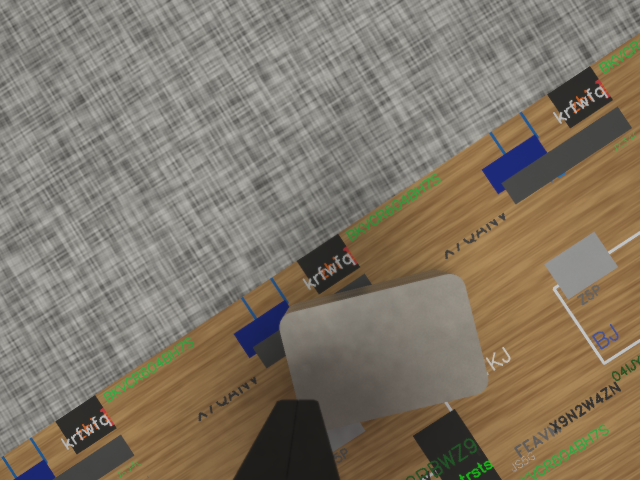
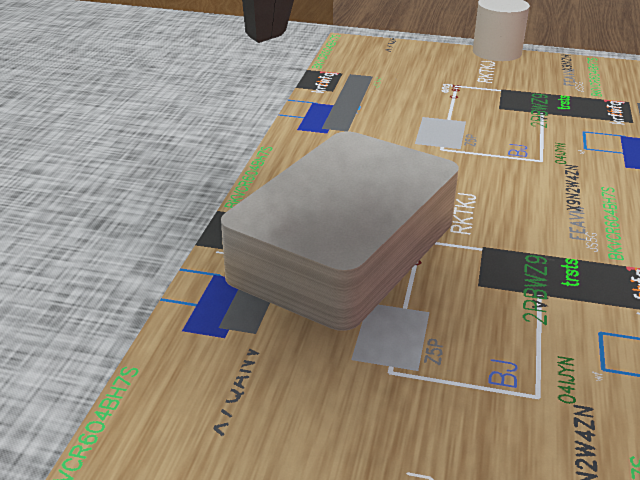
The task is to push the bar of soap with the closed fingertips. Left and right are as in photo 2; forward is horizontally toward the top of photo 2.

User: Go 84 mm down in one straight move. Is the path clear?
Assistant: No.
